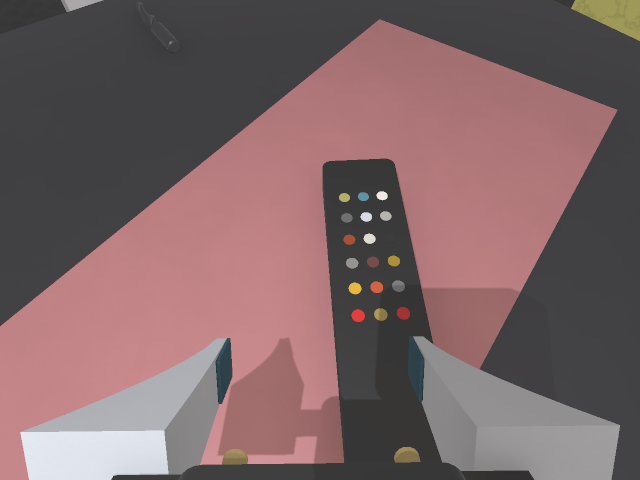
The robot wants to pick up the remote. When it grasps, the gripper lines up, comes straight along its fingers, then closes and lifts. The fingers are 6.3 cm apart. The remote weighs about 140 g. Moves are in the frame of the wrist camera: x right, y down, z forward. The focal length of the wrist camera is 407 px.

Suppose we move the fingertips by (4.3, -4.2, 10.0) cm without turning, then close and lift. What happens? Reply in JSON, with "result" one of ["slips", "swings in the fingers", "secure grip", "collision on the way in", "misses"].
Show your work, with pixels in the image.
Open fingertips: (339, 239) and (444, 238)
Their height above the table: 1.6 cm
Way in: a finger hits the remote at (339, 254).
Answer: {"result": "collision on the way in"}
